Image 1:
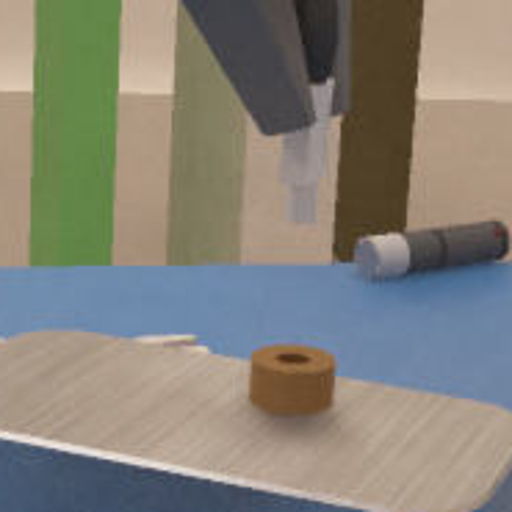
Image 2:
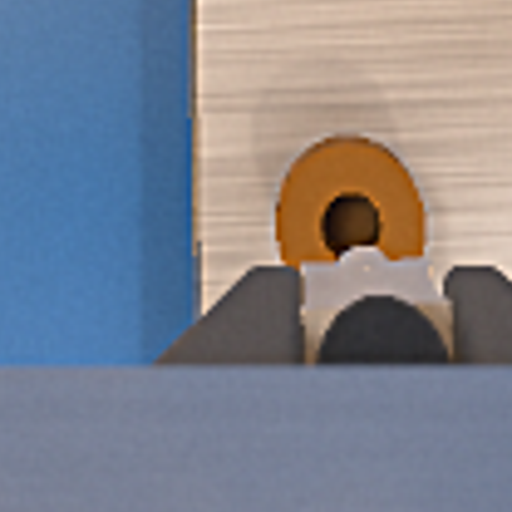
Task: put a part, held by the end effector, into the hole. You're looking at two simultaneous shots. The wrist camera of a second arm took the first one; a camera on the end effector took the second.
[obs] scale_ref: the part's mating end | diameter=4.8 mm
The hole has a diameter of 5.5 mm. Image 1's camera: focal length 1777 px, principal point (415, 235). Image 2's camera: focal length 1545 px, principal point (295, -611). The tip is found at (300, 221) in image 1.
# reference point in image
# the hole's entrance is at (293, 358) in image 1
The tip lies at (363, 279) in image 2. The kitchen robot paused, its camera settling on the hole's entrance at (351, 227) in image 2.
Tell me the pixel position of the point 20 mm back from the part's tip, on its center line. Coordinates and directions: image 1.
(308, 96)

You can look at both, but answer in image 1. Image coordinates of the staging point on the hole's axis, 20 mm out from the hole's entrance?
(301, 238)

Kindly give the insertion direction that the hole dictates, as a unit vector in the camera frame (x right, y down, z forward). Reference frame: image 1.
[-0.08, 0.96, 0.25]

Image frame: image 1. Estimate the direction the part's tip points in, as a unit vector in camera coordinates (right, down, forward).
[-0.08, 0.96, 0.25]

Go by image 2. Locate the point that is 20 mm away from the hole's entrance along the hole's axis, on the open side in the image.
(359, 269)

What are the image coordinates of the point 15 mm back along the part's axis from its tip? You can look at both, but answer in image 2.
(372, 323)

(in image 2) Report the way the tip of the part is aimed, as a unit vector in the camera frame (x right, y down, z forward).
[0.00, 0.34, 0.94]

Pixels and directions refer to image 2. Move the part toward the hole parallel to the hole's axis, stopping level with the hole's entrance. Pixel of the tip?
(353, 230)

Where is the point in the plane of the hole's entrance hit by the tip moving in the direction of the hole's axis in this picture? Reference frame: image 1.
(291, 358)

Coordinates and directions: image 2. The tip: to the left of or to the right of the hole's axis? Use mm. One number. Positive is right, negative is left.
0

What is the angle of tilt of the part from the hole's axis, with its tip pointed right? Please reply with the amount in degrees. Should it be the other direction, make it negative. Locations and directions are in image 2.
0
